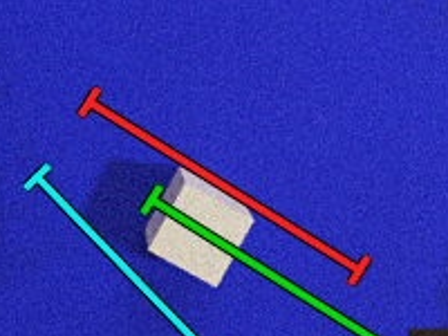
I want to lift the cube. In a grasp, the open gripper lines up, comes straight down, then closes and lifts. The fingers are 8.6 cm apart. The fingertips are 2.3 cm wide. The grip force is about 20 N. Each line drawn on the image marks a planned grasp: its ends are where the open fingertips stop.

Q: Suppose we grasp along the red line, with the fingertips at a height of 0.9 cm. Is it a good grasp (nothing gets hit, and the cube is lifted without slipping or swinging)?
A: Yes.
